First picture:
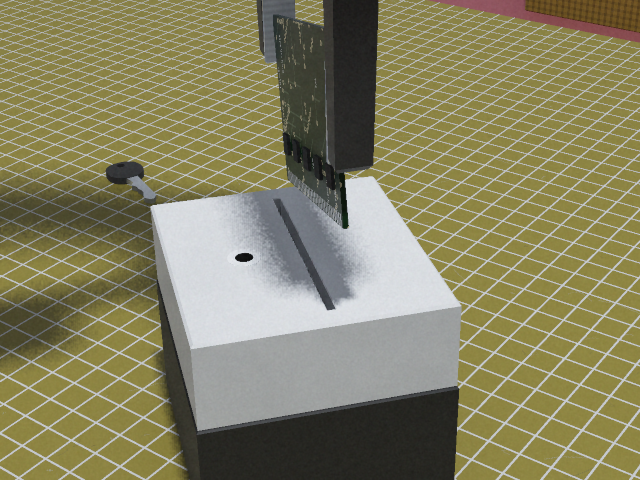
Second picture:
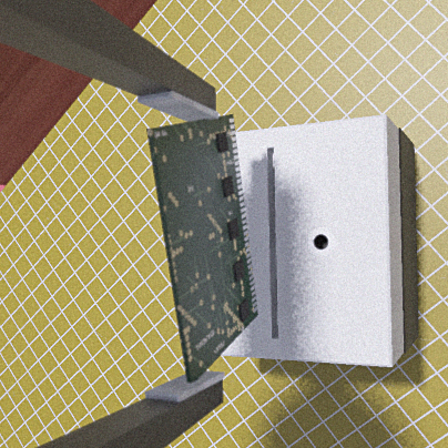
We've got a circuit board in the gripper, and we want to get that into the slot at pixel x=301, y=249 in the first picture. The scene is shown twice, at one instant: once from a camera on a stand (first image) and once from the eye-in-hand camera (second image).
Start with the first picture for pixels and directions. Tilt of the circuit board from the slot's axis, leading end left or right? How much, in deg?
right, 4 deg
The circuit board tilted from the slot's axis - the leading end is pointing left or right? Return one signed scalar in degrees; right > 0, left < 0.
4
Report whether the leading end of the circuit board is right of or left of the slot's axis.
right
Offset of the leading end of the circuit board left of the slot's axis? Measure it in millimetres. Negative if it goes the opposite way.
-4.5
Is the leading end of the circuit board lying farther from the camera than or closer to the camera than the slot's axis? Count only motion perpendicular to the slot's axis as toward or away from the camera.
closer
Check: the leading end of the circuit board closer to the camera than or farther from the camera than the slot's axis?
closer
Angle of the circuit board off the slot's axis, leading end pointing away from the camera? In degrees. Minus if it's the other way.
-14
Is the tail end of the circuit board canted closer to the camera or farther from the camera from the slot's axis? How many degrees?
farther, 14 deg
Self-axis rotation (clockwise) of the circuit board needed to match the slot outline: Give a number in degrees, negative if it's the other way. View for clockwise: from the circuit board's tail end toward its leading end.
0
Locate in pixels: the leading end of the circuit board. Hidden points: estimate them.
[315, 202]
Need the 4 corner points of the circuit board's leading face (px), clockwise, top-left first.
[288, 180], [293, 180], [347, 227], [341, 228]
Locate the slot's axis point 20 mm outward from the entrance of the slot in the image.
[300, 192]
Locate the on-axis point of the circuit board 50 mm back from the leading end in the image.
[300, 33]
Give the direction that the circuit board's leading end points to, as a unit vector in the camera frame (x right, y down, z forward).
[0.08, 0.96, 0.26]
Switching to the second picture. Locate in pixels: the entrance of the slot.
[272, 243]
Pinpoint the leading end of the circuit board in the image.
[244, 218]
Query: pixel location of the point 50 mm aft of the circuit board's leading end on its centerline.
[176, 260]
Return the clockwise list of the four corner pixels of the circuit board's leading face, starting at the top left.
[229, 118], [234, 118], [258, 311], [253, 310]
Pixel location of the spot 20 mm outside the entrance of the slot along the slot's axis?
[252, 243]
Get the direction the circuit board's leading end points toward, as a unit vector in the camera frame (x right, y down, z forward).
[0.41, -0.27, 0.87]
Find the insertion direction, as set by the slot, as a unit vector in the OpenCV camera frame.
[0.44, -0.01, 0.90]
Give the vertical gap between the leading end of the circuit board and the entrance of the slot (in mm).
20.8 mm
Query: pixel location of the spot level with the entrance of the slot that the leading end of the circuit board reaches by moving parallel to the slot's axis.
[265, 220]
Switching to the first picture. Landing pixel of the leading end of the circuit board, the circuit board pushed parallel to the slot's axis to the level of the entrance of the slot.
[316, 261]
